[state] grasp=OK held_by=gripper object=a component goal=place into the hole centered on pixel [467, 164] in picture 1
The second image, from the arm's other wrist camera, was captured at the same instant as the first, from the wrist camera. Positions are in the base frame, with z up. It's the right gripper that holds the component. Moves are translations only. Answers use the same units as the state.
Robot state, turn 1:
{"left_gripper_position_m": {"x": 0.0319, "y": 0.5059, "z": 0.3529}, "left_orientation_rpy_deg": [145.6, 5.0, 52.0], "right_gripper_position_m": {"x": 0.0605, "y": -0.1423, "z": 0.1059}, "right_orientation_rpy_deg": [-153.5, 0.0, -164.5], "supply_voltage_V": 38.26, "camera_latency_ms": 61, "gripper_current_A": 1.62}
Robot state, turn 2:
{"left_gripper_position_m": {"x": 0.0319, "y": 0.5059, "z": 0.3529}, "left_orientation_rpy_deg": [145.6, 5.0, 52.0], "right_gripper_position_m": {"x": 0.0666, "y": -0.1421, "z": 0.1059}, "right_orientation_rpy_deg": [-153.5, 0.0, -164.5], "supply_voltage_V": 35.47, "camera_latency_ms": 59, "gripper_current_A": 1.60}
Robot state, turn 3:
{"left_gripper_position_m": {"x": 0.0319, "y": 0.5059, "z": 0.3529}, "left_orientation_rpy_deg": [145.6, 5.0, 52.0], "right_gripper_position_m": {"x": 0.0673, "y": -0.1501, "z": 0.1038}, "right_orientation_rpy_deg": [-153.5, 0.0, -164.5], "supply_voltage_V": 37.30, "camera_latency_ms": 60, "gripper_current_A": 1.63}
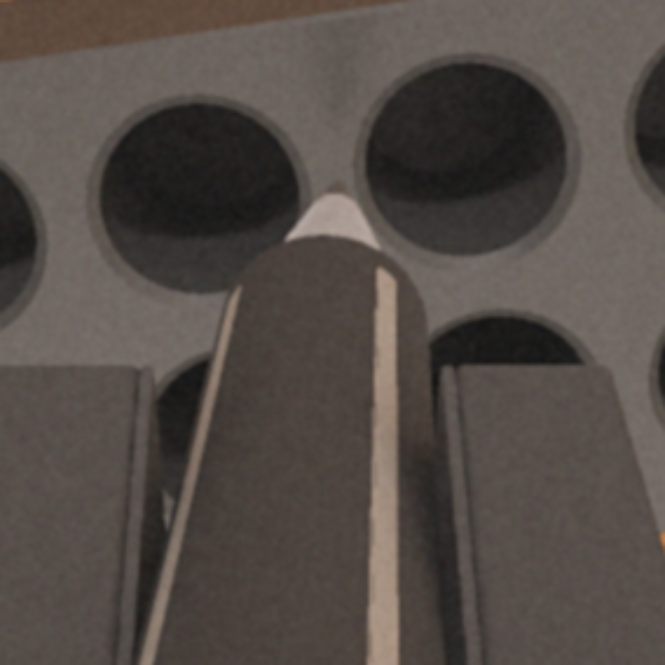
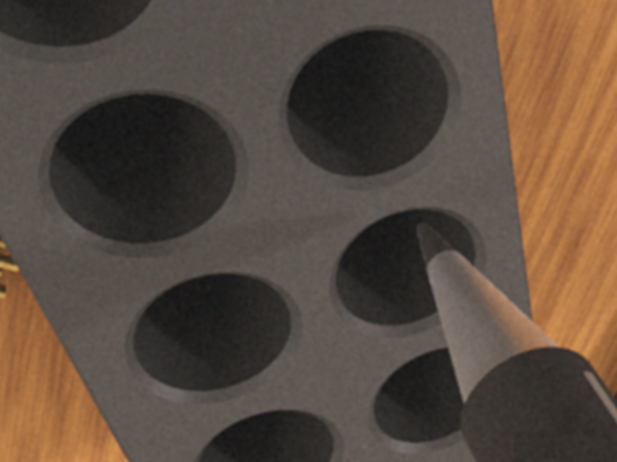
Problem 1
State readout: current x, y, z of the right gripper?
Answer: {"x": 0.0673, "y": -0.1501, "z": 0.1038}
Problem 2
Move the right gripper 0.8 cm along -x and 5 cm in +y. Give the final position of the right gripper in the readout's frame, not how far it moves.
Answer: {"x": 0.0593, "y": -0.1001, "z": 0.1038}
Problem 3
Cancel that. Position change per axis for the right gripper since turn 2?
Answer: {"x": 0.0007, "y": -0.0080, "z": -0.0021}
